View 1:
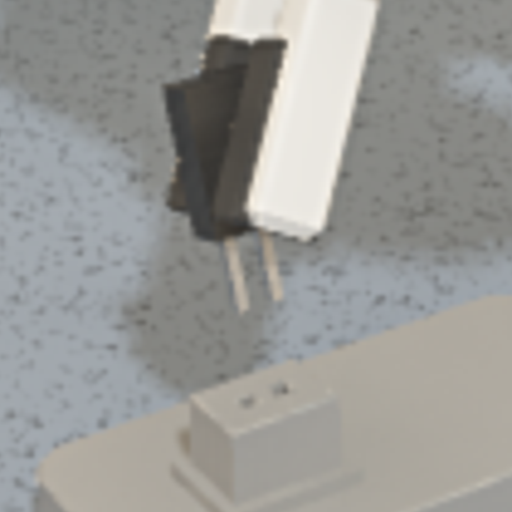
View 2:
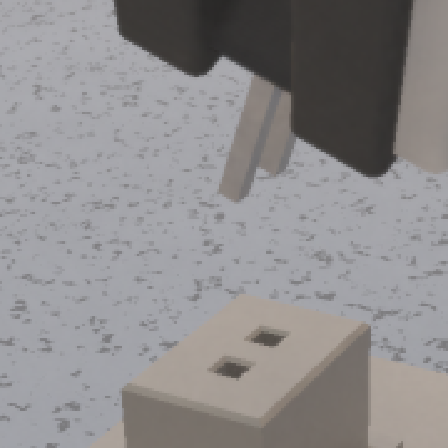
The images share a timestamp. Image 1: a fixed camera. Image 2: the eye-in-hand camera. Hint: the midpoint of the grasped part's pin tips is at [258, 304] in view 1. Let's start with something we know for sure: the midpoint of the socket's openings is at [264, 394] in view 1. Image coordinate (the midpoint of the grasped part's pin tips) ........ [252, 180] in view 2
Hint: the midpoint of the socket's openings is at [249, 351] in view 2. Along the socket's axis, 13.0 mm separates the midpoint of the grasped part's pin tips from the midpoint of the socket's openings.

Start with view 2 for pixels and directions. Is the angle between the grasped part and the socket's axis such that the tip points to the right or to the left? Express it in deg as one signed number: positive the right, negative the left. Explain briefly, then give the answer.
Tip at [252, 180]
10 mm back along its center line: [296, 45]
If it were straight, that would be at [248, 29]
The difference has a component of 47.4 px to the right
At about 16.15 px/mm, that's 47.4 / 16.15 = 2.9 mm
Its rear end leans asin(2.9 / 10) = 17° that way, so its tip points to the left
Answer: -17

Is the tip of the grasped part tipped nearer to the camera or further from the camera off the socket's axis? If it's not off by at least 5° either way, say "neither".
Further

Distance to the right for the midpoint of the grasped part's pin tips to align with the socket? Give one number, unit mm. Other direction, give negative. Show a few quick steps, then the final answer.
Tip at [252, 180], socket at [249, 351]
Gap along the axis ≈ 13.0 mm
Pushed straight in, it lands at [257, 353]
Its miss has a component of 7.8 px to the right
Scale that way ≈ 14.14 px/mm
Offset = 7.8 / 14.14 = 0.6 mm
Answer: -0.6
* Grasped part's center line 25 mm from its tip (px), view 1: [218, 113]
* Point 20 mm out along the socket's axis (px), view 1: [259, 258]
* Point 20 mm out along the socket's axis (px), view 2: [240, 74]
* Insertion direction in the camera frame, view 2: [0.02, 0.84, 0.54]
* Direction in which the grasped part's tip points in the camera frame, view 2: [-0.28, 0.71, 0.65]
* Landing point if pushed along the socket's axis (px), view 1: [261, 392]

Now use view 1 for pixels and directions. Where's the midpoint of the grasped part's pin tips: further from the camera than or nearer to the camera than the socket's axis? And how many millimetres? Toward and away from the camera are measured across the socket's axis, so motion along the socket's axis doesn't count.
Further, 0.6 mm
